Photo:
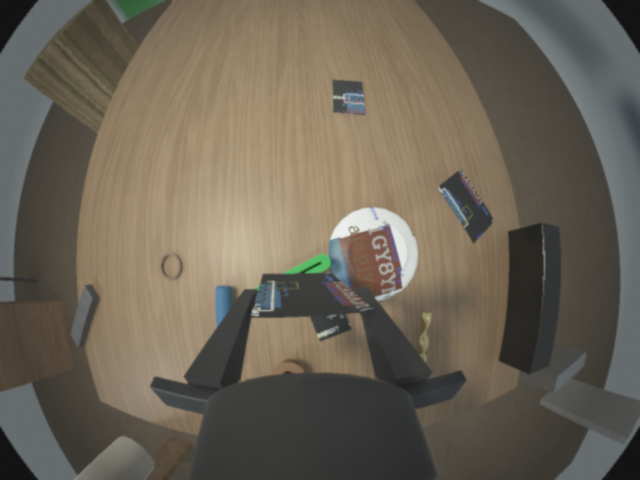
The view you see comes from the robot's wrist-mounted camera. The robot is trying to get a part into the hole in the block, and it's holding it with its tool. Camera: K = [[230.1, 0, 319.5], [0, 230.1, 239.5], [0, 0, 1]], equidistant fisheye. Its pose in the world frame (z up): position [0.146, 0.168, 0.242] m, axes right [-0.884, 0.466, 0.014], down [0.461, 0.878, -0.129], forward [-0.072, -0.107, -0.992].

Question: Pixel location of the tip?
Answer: (297, 273)
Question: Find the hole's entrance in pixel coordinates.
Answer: (293, 276)
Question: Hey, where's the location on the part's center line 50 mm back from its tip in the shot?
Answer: (304, 291)
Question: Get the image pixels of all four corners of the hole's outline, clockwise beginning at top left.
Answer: (266, 289), (320, 261), (321, 263), (267, 291)
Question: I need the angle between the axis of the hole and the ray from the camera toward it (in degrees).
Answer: 6.0°
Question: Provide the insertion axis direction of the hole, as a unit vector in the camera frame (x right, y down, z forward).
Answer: [-0.01, 0.13, 0.99]
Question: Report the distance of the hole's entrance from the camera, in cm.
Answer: 20.8 cm
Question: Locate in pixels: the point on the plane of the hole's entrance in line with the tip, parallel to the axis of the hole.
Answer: (299, 273)
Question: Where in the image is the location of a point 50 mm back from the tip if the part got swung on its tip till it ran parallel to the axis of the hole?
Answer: (289, 275)
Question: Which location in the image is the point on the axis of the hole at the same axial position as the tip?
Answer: (290, 277)
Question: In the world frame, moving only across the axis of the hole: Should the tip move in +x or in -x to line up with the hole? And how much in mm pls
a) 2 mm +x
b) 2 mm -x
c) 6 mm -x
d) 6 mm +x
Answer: d
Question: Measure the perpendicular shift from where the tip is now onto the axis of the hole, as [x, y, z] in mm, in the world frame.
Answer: [6.2, 0.4, 0.0]
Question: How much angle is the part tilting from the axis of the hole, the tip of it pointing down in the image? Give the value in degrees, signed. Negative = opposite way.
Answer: -11.0
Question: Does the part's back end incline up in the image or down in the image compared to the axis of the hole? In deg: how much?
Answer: Down, 11.0°
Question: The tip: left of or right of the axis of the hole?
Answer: Right
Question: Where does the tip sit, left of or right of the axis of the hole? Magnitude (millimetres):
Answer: Right, 5 mm
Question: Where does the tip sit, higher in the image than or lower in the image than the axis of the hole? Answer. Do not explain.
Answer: Higher
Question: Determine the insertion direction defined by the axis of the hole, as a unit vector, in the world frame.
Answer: [0.00, 0.00, -1.00]
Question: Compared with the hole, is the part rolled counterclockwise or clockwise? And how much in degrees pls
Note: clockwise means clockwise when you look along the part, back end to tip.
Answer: Clockwise, 27.2°
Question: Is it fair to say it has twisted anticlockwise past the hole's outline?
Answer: No
